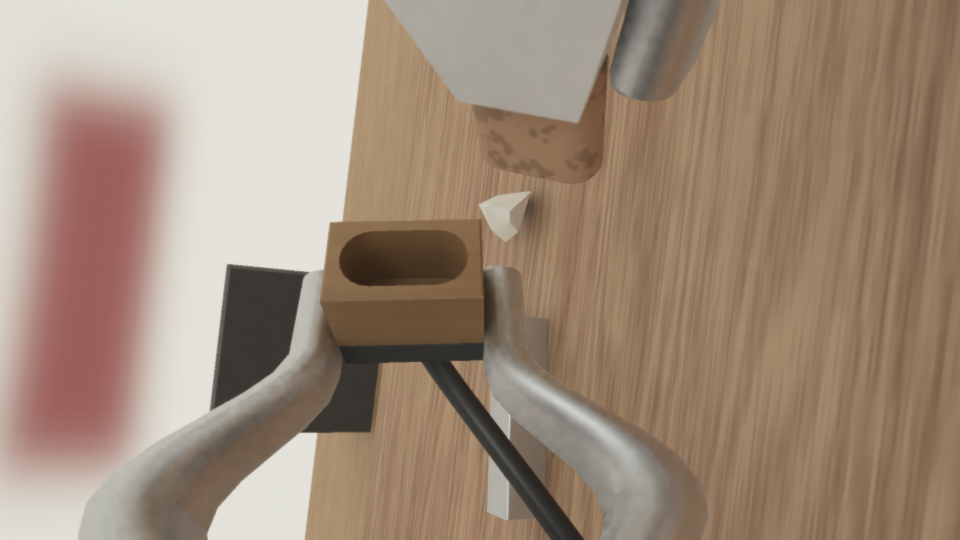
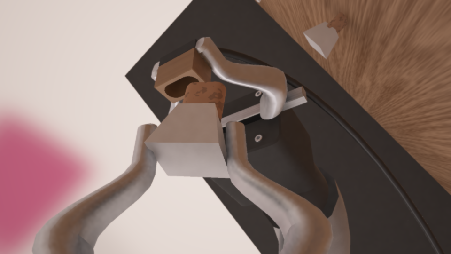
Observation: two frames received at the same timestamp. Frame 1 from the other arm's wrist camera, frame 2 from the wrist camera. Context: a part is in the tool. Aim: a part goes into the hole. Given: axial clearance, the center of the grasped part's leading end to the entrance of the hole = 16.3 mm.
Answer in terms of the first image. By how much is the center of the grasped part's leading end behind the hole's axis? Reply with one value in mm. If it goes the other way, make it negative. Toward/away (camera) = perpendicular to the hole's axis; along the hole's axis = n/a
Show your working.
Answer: The first image: tip at [540, 157], hole at [403, 257]
The second image: tip at [206, 88], hole at [182, 87]
Let g be the gap along the axis, d the offset away from the first image's camera, and s the offset to the right in the first image
s ≈ 21.0 mm
In the first image it looks 10.7 mm out along the axis: 0.56 g + 0.82 d - 0.15 s = 10.7
In the second image it looks -1.4 mm out along the axis: 0.72 g - 0.49 d - 0.49 s = -1.4
Solving: g = 16.3 mm, d = 5.8 mm
Final answer: 5.8
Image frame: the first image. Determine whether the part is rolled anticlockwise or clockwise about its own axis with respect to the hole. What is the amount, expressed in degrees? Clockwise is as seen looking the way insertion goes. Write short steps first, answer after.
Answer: Across its tip, its midline runs from [485, 146] to [597, 169]
Matched to the hole, that would run from [482, 162] to [599, 151]
So it's rolled about 23° clockwise
Final answer: 23° clockwise
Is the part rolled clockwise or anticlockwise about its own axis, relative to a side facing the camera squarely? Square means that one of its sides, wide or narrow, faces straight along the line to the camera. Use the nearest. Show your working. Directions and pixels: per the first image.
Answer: Across its tip, its midline runs from [485, 146] to [597, 169]
Square to the camera, that would run from [482, 161] to [599, 153]
So it's rolled about 21° clockwise
Final answer: Clockwise
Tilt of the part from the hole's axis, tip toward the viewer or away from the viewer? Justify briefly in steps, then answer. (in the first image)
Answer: Tip at [540, 157]
20 mm back along its center line: [533, 38]
If it were straight, that would be at [553, 41]
The difference has a component of 4.3 px away from the viewer
At about 5.58 px/mm, that's 4.3 / 5.58 = 0.8 mm
Its tail end leans asin(0.8 / 20) = 2° that way, so its tip points toward the viewer
Final answer: Toward
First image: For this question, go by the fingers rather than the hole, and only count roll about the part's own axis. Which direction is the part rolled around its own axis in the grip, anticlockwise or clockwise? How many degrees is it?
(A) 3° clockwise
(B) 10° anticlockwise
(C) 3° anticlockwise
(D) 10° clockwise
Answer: B
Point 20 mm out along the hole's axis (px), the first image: [388, 174]
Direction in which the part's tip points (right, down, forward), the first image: [0.11, 0.57, 0.82]
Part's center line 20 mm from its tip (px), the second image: [198, 124]
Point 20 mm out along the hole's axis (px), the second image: [177, 117]
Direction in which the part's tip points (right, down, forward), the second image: [0.12, -0.80, 0.58]
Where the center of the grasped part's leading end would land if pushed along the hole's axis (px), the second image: [208, 63]
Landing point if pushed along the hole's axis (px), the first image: [532, 224]
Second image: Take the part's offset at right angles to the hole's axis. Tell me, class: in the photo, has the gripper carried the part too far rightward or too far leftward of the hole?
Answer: It has carried it too far rightward.
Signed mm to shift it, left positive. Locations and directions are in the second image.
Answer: 11.6 mm
